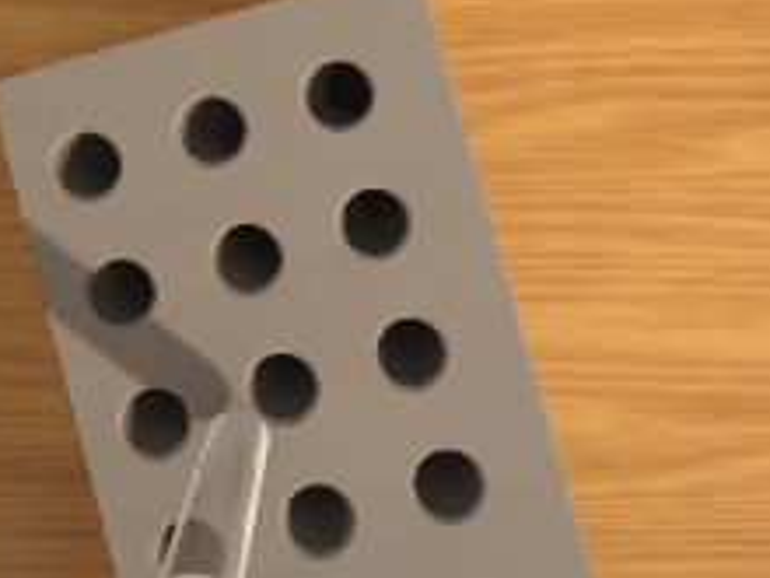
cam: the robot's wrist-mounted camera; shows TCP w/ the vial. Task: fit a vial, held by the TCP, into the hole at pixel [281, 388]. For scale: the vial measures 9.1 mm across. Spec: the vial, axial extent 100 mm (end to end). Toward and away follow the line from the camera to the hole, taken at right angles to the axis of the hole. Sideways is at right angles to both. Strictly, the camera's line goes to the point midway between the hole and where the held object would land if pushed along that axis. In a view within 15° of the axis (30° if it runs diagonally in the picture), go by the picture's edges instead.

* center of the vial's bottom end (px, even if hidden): (238, 436)
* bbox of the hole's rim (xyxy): [248, 354, 314, 422]
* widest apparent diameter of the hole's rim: 68 px
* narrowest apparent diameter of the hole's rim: 66 px
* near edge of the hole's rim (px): (294, 357)
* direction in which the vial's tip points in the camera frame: [0.00, 0.00, 1.00]
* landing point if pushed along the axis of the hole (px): (243, 424)
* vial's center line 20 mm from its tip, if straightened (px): (215, 487)
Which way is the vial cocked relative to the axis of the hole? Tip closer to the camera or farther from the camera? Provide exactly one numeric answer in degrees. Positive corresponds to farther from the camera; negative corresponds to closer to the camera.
-1
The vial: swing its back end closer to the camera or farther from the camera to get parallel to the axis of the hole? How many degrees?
1° closer
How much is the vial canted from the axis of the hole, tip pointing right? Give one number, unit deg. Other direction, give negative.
-4
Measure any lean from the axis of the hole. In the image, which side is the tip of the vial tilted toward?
Left
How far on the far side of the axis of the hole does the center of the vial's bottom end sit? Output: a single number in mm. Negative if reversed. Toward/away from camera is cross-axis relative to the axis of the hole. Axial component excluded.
7.4
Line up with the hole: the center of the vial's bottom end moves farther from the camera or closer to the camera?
closer
